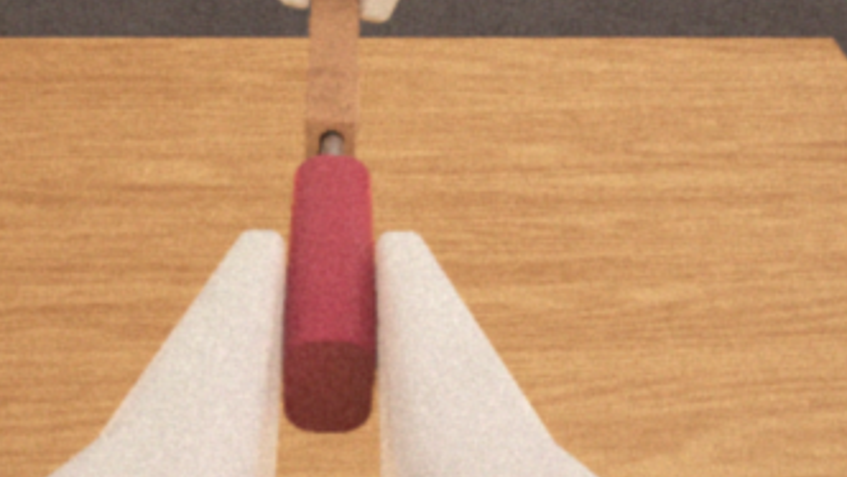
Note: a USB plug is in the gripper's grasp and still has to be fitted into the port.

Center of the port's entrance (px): [330, 158]

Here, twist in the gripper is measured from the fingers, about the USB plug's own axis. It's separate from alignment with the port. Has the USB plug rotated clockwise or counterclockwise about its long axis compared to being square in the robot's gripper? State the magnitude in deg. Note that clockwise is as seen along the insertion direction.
Clockwise, 2°
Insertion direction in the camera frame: [-0.01, -0.68, 0.73]
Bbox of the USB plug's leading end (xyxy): [320, 135, 344, 196]
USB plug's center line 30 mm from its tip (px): [329, 334]
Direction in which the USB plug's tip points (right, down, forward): [-0.01, -0.52, 0.85]
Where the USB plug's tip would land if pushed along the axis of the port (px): [332, 158]
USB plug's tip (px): [332, 166]
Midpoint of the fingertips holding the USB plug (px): [330, 275]
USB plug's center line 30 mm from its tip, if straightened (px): [328, 380]

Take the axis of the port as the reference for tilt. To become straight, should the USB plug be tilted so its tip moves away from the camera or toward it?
It should be tilted so its tip moves toward the camera.
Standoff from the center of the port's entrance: 1.4 mm
